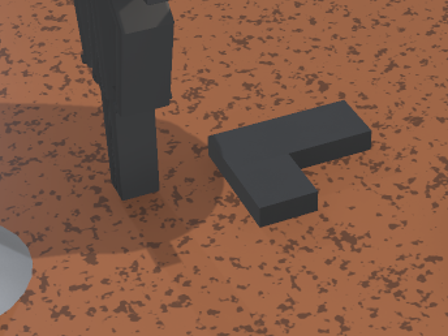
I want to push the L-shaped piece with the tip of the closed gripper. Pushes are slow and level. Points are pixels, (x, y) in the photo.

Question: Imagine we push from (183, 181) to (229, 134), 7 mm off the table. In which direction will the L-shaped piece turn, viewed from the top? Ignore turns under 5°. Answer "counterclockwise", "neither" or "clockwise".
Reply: clockwise
